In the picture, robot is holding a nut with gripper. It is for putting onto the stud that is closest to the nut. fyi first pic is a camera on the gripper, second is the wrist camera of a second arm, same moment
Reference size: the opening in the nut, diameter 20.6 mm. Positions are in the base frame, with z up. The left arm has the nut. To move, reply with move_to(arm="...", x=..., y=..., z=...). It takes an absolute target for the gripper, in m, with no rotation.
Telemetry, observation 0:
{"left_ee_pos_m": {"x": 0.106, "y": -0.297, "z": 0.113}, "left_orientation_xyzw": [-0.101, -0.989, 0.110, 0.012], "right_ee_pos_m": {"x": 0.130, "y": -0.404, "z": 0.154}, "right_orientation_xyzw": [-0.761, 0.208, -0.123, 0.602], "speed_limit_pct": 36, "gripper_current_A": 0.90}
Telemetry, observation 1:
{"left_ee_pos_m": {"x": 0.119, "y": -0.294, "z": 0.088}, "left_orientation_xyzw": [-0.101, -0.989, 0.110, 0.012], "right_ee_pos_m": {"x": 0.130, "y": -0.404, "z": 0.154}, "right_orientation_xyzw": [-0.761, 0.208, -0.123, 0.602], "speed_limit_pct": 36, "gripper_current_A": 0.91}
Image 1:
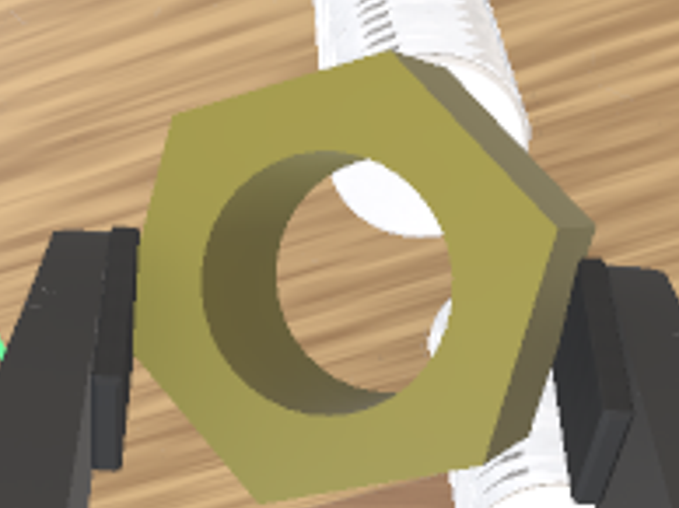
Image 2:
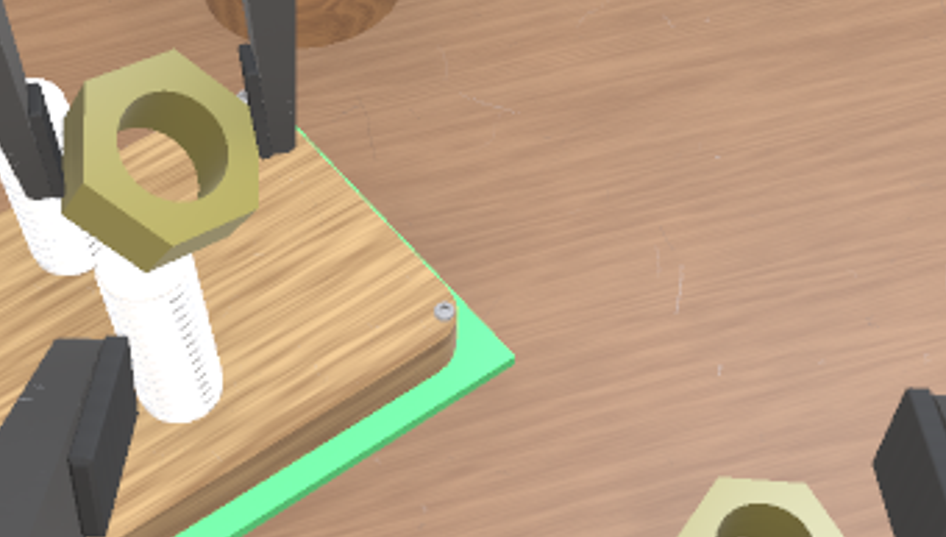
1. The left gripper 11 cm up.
move_to(arm="left", x=0.119, y=-0.294, z=0.198)
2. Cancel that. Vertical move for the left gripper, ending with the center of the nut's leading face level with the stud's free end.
move_to(arm="left", x=0.119, y=-0.294, z=0.070)
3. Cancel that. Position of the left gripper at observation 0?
{"x": 0.106, "y": -0.297, "z": 0.113}
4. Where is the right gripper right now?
{"x": 0.130, "y": -0.404, "z": 0.154}
